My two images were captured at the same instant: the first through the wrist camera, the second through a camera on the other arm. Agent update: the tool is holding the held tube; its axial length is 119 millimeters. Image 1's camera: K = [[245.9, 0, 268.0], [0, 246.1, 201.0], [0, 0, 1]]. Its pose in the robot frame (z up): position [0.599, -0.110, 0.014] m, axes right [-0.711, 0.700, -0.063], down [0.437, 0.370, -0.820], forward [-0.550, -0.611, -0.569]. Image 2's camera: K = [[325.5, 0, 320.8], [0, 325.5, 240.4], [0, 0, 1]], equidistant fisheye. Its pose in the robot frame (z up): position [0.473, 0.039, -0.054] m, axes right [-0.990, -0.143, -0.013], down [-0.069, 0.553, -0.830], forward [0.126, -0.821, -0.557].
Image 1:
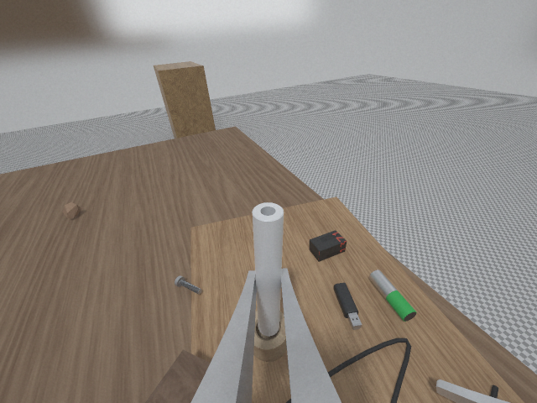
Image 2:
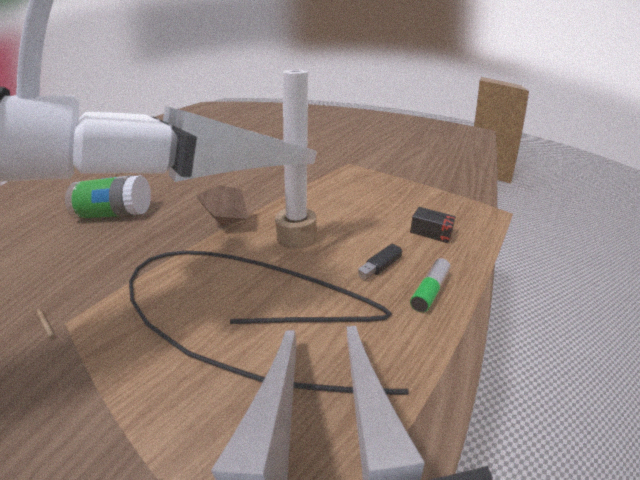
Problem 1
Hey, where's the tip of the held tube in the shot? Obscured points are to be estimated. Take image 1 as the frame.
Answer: x=268, y=325

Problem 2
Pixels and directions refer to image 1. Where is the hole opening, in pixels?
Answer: x=267, y=326

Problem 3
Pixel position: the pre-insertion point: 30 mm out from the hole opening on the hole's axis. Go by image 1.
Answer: x=264, y=306

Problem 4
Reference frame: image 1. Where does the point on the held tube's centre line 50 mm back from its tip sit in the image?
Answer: x=268, y=288

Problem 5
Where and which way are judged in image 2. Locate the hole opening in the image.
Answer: x=295, y=216

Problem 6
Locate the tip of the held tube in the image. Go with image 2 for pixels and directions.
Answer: x=296, y=214

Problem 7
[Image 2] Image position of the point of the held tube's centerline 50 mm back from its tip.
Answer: x=295, y=160

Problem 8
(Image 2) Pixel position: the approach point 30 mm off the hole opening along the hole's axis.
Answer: x=293, y=184

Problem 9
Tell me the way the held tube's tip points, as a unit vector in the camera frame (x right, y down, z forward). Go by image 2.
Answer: [-0.03, 0.81, 0.59]

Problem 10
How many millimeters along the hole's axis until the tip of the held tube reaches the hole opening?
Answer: 2 mm

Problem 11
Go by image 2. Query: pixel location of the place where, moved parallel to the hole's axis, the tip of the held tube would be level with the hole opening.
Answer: x=296, y=216

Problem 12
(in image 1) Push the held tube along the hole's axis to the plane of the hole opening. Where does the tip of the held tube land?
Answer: x=268, y=326

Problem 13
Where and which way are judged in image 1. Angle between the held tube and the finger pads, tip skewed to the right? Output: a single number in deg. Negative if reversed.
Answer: -4.3

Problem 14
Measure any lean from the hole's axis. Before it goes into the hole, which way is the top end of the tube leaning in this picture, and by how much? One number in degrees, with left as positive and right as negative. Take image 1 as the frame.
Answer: -3.4°

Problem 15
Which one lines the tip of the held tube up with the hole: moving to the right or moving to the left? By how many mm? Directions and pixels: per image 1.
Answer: left, 1 mm

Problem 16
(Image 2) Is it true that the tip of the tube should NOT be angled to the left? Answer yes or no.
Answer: yes

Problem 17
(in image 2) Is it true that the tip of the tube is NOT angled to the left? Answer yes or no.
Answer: no
